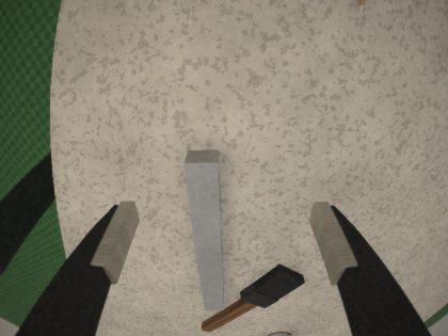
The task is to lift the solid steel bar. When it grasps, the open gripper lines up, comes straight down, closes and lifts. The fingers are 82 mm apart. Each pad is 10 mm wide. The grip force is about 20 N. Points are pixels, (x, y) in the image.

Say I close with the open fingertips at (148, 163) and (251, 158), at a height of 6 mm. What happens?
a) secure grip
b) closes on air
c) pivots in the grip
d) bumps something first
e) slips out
c
